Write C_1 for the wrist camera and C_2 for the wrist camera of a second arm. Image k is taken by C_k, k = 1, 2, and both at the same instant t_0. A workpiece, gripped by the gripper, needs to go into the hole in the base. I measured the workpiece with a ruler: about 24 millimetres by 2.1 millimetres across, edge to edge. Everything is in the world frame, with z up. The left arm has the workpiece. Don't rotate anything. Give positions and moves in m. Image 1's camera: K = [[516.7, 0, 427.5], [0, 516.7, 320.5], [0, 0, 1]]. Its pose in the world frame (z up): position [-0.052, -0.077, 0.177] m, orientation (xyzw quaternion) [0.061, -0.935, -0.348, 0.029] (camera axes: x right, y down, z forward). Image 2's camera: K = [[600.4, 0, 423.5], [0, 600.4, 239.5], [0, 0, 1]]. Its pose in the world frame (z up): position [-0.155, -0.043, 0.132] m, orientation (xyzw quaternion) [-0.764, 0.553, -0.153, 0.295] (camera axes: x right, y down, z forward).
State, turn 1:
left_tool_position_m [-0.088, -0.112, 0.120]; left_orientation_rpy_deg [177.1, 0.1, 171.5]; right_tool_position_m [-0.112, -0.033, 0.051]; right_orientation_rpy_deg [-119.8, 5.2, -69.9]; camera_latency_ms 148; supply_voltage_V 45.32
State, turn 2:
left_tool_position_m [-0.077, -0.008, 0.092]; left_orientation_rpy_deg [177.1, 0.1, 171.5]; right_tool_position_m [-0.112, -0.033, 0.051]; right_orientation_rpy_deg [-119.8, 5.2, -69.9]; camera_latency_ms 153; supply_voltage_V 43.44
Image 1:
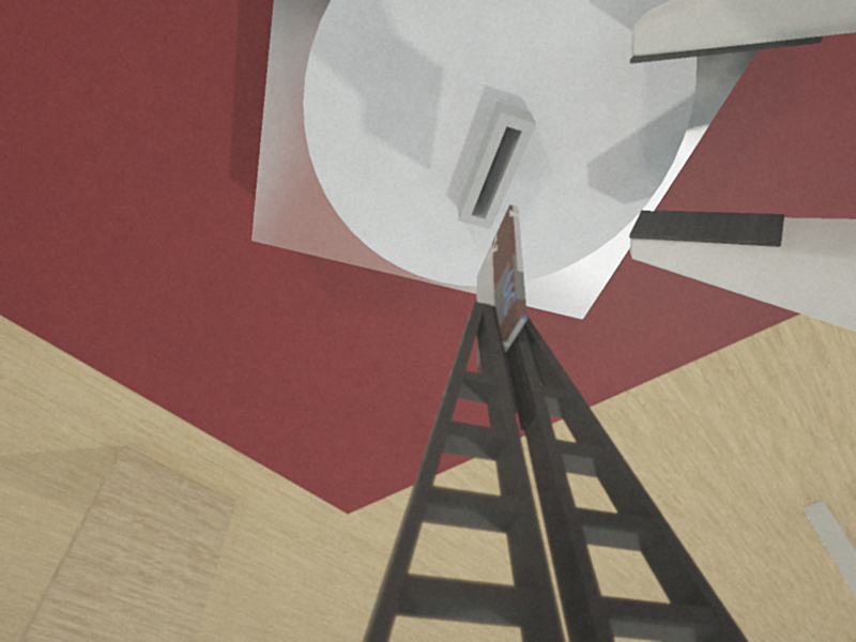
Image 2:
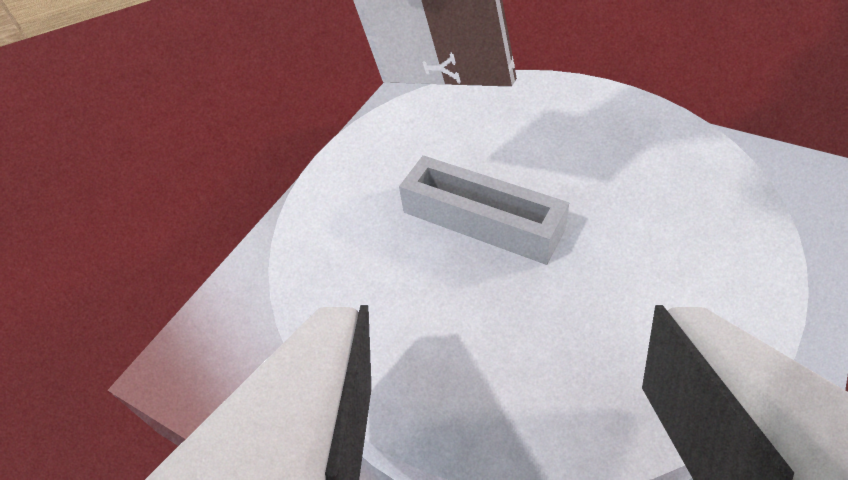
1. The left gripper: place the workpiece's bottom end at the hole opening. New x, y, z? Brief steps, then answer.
Now at [-0.077, -0.008, 0.092]
Move by [-0.001, -0.006, -0.024]
x: -0.077 - 0.001 = -0.078
y: -0.008 - 0.006 = -0.014
z: 0.092 - 0.024 = 0.068
Answer: [-0.078, -0.014, 0.068]
